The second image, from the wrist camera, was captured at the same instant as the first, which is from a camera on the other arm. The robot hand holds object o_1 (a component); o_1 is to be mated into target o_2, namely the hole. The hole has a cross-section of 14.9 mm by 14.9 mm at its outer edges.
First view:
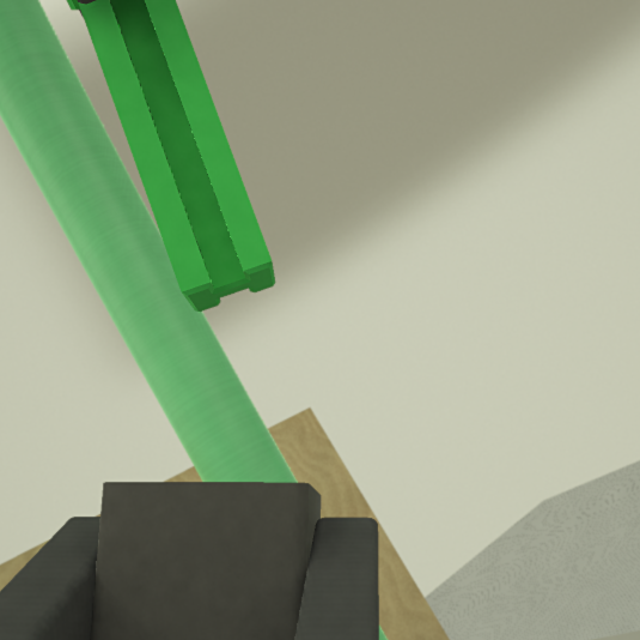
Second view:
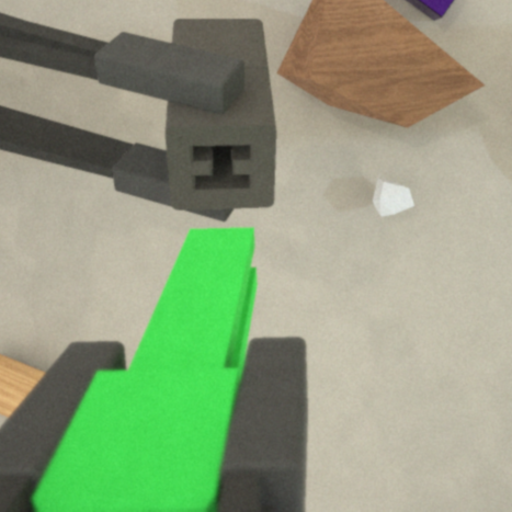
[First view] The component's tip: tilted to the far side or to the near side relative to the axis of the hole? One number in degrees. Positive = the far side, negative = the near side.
4
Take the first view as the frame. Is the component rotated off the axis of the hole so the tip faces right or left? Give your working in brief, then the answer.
Tip at (232, 290)
50 mm back along its center line: (133, 16)
If it were straight, that would be at (245, 23)
The difference has a component of 110.9 px left
At about 5.95 px/mm, that's 110.9 / 5.95 = 18.6 mm
Its back end leans asin(18.6 / 50) = 22° that way, so its tip points right
=> right
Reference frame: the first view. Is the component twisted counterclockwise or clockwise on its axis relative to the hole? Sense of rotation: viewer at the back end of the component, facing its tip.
counterclockwise
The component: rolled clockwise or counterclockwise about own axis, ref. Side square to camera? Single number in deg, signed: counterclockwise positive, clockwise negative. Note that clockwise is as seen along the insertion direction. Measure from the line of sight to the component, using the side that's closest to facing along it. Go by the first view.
-1
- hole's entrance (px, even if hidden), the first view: (223, 489)
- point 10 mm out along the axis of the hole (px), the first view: (226, 424)
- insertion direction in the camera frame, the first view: [0.00, 0.97, -0.24]
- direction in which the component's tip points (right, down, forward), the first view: [0.35, 0.93, -0.09]
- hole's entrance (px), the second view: (222, 169)
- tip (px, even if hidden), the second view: (224, 256)
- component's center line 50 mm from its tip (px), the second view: (187, 384)
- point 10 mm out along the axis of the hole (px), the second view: (222, 194)
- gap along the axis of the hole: 31.9 mm
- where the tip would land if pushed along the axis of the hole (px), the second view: (222, 169)
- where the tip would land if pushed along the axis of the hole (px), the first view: (223, 489)
